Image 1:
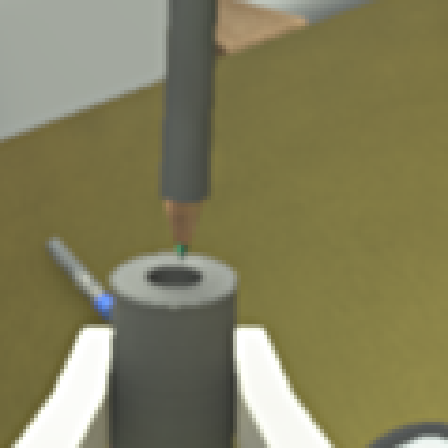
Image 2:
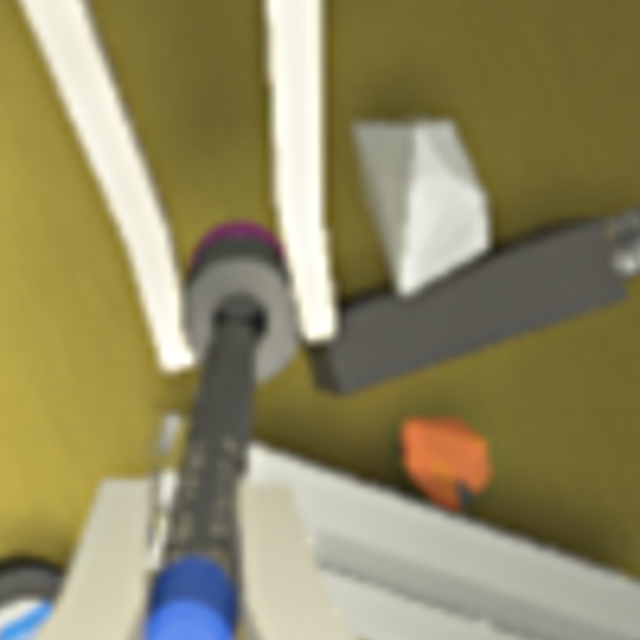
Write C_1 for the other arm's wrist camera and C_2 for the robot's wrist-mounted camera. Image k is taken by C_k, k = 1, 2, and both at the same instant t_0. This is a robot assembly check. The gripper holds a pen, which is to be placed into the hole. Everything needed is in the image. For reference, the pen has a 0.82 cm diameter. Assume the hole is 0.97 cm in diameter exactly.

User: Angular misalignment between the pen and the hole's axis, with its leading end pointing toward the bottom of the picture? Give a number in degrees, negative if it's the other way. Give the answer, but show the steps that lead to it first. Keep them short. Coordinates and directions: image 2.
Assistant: Leading end at [234, 332]
50 mm back along its center line: [220, 421]
If it were straight, that would be at [234, 419]
The difference has a component of 1.4 px toward the bottom of the picture
At about 7.91 px/mm, that's 1.4 / 7.91 = 0.2 mm
Its back end leans asin(0.2 / 50) = 0° that way
Answer: 0

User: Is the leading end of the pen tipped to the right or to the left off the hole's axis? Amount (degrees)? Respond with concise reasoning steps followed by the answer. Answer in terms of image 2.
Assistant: Leading end at [234, 332]
50 mm back along its center line: [220, 421]
If it were straight, that would be at [234, 419]
The difference has a component of 13.5 px to the left
At about 7.56 px/mm, that's 13.5 / 7.56 = 1.8 mm
Its back end leans asin(1.8 / 50) = 2° that way, so its leading end points to the right
Answer: Right, 2°

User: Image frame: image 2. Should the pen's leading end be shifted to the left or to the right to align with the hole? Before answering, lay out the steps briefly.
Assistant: Leading end at [234, 332], hole at [240, 321]
Gap along the axis ≈ 2.6 mm
Pushed straight in, it lands at [234, 329]
Its miss has a component of 6.3 px to the left
Scale that way ≈ 5.94 px/mm
Offset = 6.3 / 5.94 = 1.1 mm
Answer: Right

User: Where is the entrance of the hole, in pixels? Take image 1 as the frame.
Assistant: [173, 276]

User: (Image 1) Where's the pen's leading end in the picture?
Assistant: [181, 258]

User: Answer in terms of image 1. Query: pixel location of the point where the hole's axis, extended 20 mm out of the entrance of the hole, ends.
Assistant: [174, 154]

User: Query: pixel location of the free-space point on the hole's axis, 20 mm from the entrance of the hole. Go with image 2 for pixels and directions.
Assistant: [241, 350]

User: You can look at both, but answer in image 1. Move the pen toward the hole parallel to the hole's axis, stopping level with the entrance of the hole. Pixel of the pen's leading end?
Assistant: [181, 274]

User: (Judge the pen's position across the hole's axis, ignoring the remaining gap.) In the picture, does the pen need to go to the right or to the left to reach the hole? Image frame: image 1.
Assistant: It needs to go to the left.
